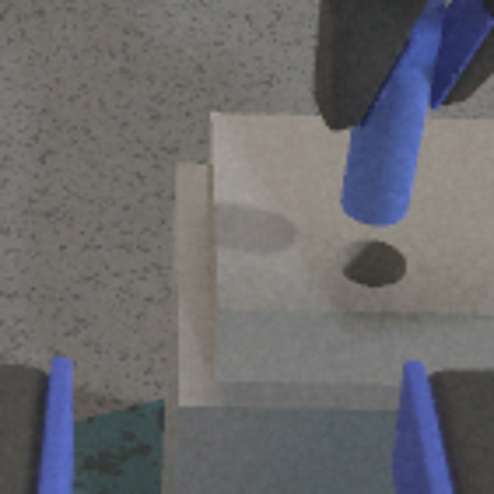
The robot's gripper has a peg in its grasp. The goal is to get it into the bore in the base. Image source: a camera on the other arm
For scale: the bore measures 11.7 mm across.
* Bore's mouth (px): [371, 262]
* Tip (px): [374, 204]
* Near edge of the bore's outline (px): [368, 286]
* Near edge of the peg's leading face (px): [370, 225]
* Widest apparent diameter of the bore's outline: 71 px
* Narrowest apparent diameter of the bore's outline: 46 px
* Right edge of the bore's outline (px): [407, 268]
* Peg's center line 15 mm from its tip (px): [386, 129]
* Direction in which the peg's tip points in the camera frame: [-0.05, 0.76, 0.65]
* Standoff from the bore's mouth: 9.9 mm
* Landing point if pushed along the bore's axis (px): [367, 250]
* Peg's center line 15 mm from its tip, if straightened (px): [385, 130]
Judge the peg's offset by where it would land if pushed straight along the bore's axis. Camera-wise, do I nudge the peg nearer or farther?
nearer
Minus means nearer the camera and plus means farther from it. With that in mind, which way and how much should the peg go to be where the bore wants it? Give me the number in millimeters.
-3.0 mm
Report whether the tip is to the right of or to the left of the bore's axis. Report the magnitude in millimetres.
1.1 mm left
